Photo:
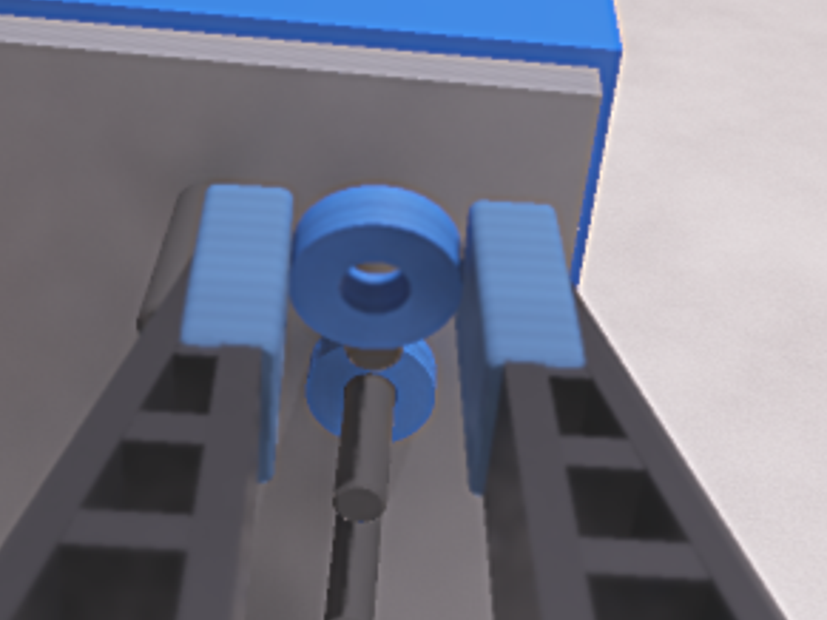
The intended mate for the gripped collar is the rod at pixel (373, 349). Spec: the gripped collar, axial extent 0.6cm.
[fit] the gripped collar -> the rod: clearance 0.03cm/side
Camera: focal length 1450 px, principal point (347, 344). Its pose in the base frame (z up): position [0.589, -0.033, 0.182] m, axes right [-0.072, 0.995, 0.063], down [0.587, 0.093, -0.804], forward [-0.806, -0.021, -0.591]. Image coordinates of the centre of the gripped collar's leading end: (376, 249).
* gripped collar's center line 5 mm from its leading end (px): (375, 284)
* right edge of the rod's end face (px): (398, 352)
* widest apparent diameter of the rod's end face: 50 px
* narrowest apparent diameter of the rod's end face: 40 px
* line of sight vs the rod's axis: 36.3°
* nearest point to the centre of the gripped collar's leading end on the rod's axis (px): (370, 379)
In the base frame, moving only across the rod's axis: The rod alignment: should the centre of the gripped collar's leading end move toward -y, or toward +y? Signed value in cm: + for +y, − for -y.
+0.06
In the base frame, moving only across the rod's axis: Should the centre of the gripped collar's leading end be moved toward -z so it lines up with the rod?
yes
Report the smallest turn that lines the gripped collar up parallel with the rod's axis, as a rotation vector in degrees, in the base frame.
[0, -10, -2]
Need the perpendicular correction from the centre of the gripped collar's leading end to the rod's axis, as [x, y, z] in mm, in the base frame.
[0.0, 0.6, -16.6]
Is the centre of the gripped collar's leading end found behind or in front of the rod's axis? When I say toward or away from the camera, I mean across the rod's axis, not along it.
in front
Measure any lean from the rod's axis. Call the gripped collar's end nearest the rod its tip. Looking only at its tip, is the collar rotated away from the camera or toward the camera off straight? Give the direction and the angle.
Toward the camera, 10.4°
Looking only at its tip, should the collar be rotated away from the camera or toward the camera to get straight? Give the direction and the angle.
Away from the camera, 10.4°
